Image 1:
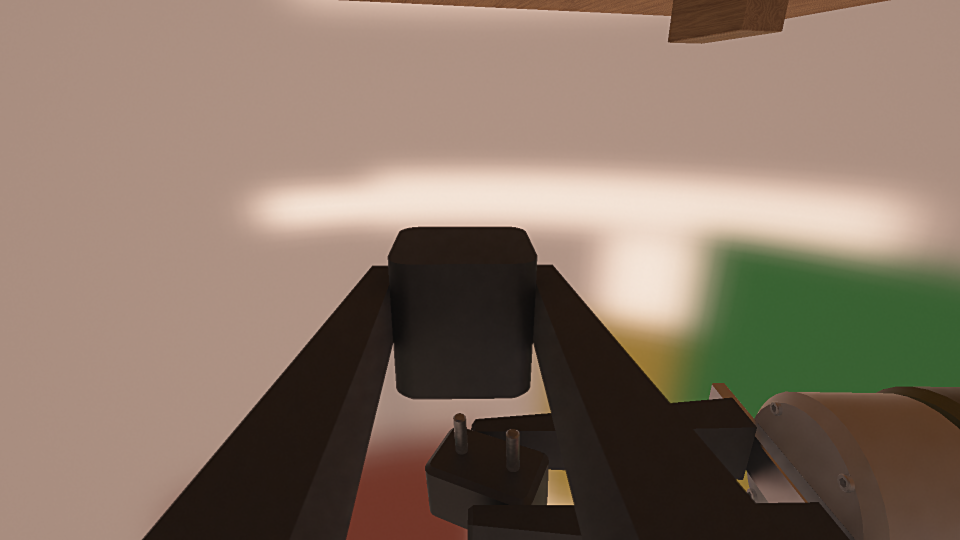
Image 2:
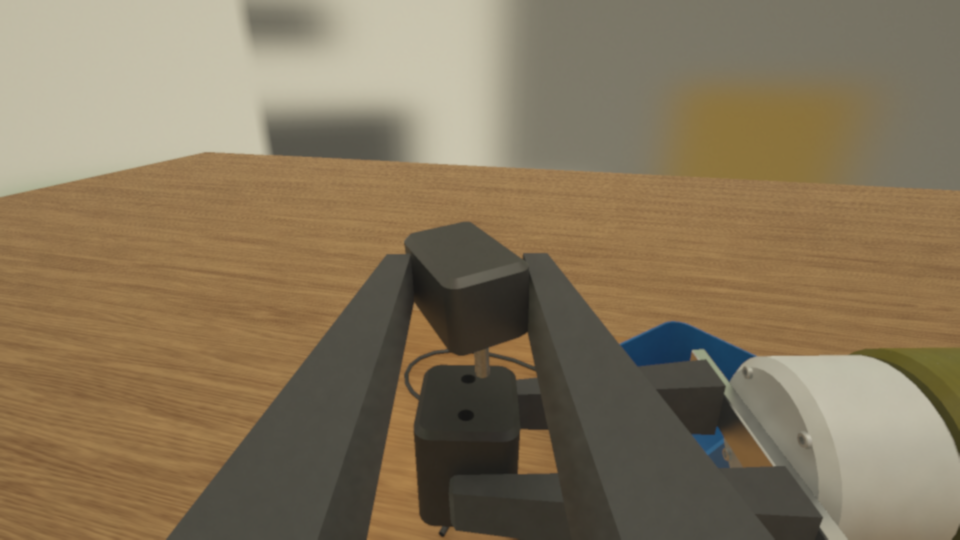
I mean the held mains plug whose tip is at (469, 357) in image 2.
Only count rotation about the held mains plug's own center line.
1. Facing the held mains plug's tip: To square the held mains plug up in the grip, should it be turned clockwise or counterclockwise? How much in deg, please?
24.2 degrees counterclockwise
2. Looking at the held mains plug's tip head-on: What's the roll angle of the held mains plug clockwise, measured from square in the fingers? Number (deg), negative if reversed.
24.2
